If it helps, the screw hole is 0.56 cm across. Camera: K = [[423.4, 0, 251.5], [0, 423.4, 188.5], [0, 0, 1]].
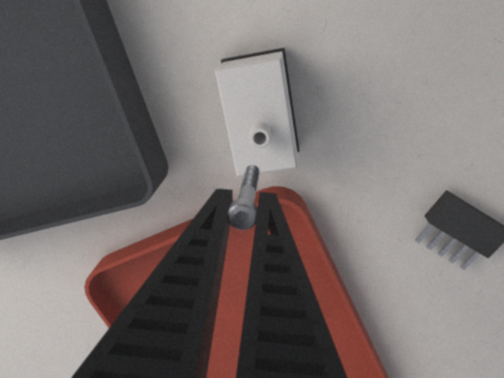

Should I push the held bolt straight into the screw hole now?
Yes. It's lined up and straight, so push it straight in.
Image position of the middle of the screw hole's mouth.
(259, 138)
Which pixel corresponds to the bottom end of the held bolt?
(252, 171)
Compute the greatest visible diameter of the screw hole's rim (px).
13 px
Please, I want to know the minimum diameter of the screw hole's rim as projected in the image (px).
13 px
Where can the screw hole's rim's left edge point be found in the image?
(253, 136)
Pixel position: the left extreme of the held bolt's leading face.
(245, 169)
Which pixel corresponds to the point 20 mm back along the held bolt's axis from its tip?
(247, 194)
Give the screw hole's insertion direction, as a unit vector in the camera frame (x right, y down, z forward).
[0.08, -0.38, 0.92]
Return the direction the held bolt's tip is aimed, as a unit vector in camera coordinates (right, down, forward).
[0.08, -0.38, 0.92]
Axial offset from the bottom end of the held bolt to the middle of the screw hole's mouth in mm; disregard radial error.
40.9 mm
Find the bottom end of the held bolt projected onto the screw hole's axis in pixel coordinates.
(252, 171)
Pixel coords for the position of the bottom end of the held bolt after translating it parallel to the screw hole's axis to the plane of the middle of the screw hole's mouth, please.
(259, 138)
